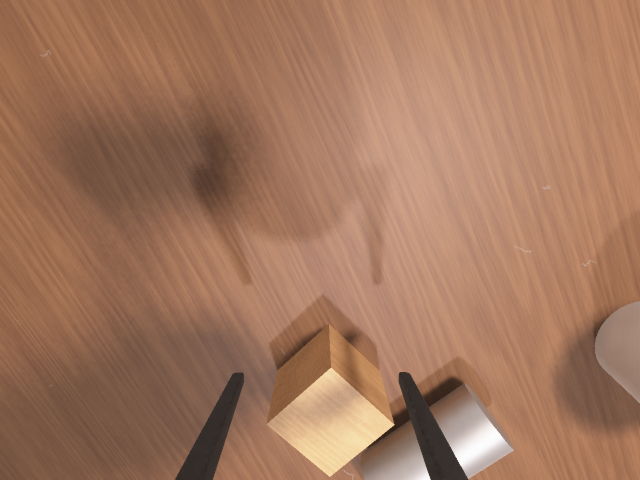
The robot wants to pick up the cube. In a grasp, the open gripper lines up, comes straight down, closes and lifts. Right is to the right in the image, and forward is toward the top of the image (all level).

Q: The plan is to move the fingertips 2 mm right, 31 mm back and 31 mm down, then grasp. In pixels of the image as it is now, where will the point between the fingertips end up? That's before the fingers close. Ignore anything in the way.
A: (325, 394)

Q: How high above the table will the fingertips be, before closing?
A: 22 mm

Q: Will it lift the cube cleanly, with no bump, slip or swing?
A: Yes

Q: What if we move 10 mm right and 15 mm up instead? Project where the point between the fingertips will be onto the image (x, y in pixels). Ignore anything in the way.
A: (347, 401)

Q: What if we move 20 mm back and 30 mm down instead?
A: (321, 376)

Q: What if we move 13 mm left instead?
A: (290, 377)

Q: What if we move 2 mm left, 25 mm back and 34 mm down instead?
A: (317, 379)

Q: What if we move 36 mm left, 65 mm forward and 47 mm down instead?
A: (249, 204)

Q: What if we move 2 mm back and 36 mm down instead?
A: (321, 337)
